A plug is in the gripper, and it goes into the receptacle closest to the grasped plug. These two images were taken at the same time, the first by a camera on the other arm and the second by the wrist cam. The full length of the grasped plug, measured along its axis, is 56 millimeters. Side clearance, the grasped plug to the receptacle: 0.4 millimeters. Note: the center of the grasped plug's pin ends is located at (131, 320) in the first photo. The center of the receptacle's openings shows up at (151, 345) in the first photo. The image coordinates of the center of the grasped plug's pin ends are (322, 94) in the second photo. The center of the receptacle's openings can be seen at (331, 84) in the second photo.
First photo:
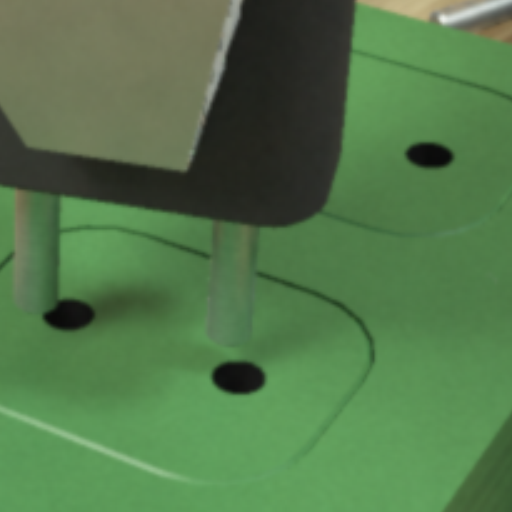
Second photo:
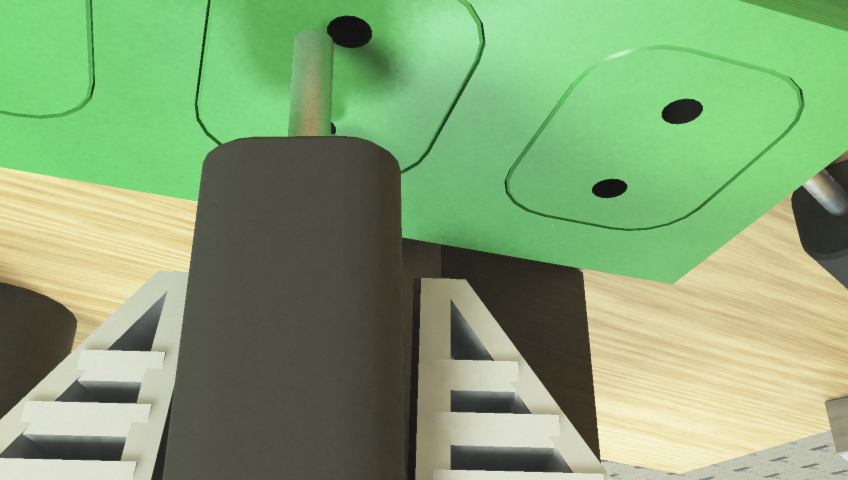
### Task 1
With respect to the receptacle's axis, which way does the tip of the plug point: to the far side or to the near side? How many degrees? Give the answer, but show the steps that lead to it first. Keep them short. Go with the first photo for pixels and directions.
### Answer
Tip at (131, 320)
10 mm back along its center line: (134, 234)
If it were straight, that would be at (131, 236)
The difference has a component of 2.1 px to the far side
At about 6.21 px/mm, that's 2.1 / 6.21 = 0.3 mm
Its rear end leans asin(0.3 / 10) = 2° that way, so its tip points to the near side
=> near side, 2°

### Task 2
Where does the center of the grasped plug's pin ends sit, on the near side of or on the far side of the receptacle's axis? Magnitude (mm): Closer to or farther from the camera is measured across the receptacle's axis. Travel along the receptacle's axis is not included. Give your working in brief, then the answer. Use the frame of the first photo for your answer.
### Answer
The first photo: tip at (131, 320), receptacle at (151, 345)
The second photo: tip at (322, 94), receptacle at (331, 84)
Let g be the gap along the axis, d the offset away from the first photo's camera, and s the offset to the right in the first photo
s ≈ -2.0 mm
In the first photo it looks 2.4 mm out along the axis: 0.78 g + 0.62 d = 2.4
In the second photo it looks -1.0 mm across the axis (right is positive): 0.94 d + 0.35 s = -1.0
Solving: g = 3.3 mm, d = -0.3 mm
=> near side, 0.3 mm

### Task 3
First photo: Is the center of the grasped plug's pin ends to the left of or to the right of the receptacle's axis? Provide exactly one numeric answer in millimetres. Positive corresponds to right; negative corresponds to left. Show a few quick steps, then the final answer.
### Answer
Tip at (131, 320), receptacle at (151, 345)
Gap along the axis ≈ 3.3 mm
Pushed straight in, it lands at (130, 347)
Its miss has a component of 20.9 px left
Scale that way ≈ 10.29 px/mm
Offset = 20.9 / 10.29 = 2.0 mm
=> -2.0

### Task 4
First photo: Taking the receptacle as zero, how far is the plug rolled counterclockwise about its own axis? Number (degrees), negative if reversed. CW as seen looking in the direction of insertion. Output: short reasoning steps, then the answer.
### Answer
Across its tip, its midline runs from (15, 300) to (249, 340)
Matched to the receptacle, that would run from (29, 282) to (237, 360)
So it's rolled about 17° counterclockwise
=> 17

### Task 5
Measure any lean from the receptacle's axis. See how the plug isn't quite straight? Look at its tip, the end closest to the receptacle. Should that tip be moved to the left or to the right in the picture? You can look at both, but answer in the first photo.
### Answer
Right

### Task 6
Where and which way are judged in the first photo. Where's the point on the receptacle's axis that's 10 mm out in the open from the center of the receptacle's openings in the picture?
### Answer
(152, 263)

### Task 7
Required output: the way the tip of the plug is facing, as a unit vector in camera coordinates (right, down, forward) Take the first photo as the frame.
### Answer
[0.01, 0.85, 0.52]

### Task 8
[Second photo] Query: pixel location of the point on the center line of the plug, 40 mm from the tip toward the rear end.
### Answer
(307, 419)

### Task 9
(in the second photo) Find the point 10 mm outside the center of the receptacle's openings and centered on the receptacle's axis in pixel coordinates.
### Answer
(326, 148)

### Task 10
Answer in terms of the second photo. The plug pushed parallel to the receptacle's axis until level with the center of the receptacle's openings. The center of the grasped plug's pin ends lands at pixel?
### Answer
(324, 73)
